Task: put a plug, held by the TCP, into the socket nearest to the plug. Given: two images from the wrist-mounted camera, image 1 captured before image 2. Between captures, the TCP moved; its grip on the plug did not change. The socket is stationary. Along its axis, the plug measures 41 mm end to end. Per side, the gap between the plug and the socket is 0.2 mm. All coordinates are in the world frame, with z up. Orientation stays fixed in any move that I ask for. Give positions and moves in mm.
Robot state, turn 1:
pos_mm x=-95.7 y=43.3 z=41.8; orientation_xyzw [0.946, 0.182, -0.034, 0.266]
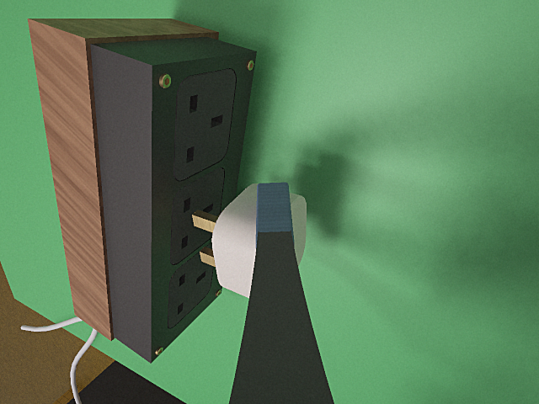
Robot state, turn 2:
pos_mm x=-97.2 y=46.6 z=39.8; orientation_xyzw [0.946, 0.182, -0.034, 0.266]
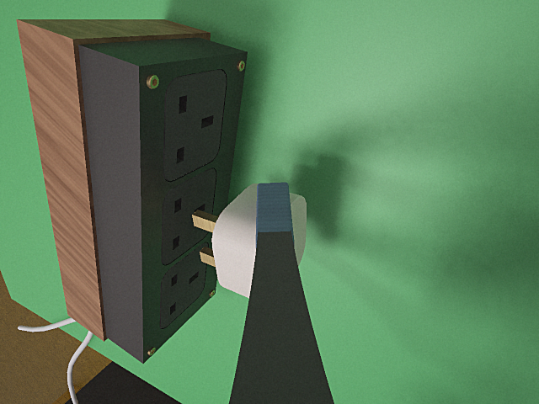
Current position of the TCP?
x=-97.2 y=46.6 z=39.8
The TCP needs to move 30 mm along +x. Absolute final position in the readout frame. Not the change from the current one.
x=-67.2 y=46.6 z=39.8
